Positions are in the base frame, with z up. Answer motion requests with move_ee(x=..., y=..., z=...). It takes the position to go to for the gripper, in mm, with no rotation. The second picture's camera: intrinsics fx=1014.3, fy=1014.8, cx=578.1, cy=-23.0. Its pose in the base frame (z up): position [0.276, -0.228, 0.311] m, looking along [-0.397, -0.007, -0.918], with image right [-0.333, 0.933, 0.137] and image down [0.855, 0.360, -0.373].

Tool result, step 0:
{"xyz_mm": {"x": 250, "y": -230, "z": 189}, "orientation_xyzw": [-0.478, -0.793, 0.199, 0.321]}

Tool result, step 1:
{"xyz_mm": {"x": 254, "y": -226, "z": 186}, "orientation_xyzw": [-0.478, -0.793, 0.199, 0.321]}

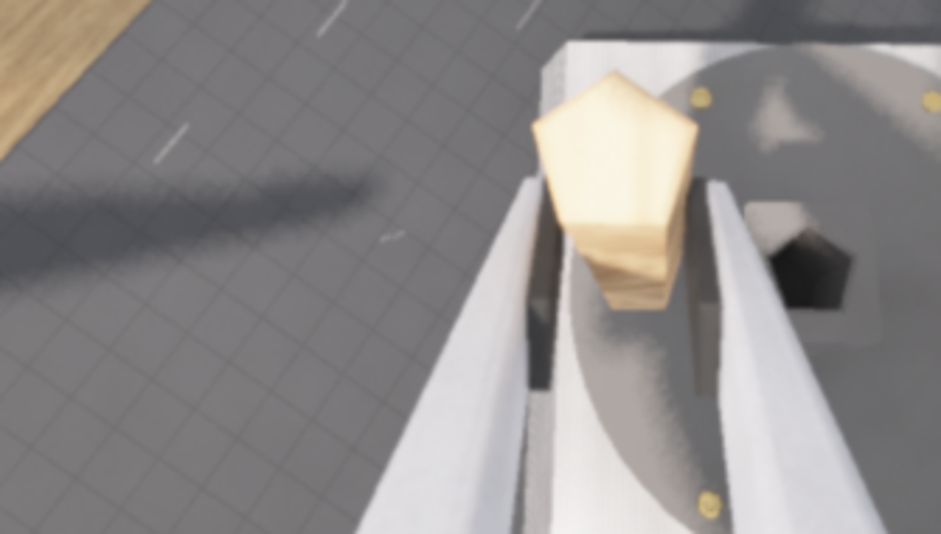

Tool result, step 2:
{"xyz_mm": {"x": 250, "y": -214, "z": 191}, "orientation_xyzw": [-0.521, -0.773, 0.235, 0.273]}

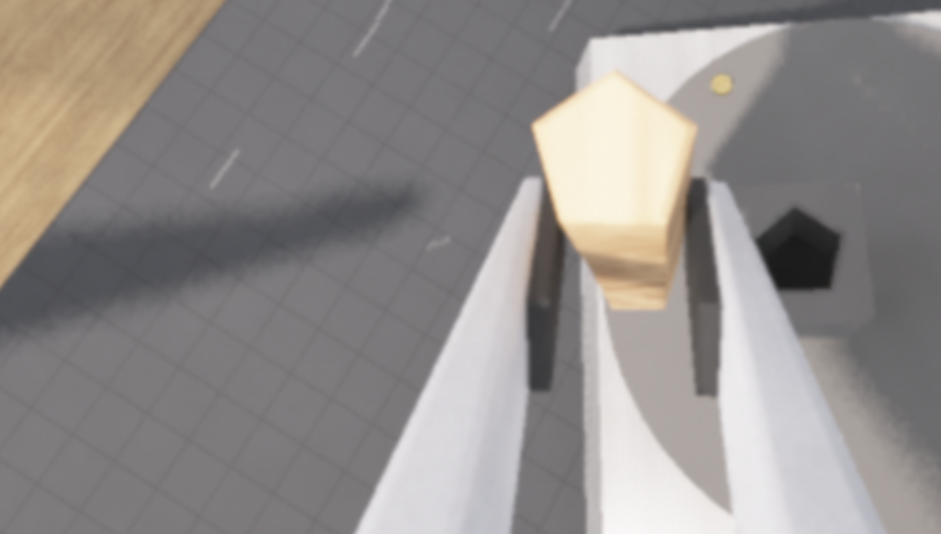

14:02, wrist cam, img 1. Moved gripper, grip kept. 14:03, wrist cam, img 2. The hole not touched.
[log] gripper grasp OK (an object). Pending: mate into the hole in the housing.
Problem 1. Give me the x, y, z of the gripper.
{"x": 250, "y": -214, "z": 191}
